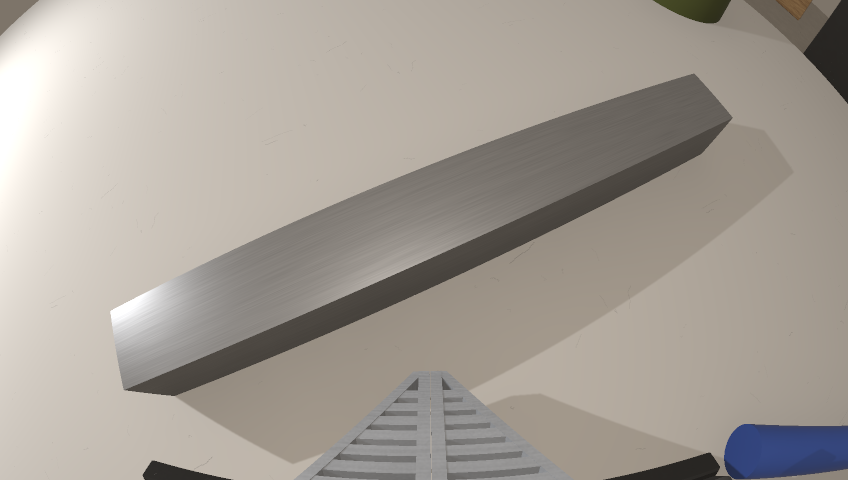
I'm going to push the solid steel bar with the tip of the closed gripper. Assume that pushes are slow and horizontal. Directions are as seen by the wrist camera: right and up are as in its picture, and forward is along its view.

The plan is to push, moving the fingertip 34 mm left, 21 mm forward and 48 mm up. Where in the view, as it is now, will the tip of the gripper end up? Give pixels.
[335, 228]

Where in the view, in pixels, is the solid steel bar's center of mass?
[471, 211]

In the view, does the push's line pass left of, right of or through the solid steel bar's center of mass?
Left of it

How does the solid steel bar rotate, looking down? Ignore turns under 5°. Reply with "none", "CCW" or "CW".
CW
